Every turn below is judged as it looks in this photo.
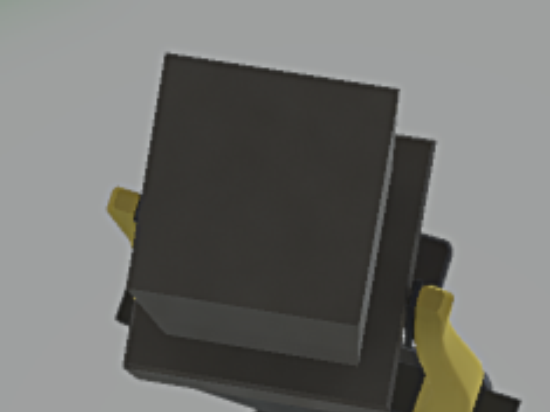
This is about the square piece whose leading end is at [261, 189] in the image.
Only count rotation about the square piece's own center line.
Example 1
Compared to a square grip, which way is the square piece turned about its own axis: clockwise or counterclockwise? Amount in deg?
Counterclockwise, 9°
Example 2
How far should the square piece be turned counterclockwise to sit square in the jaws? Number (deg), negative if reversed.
-9
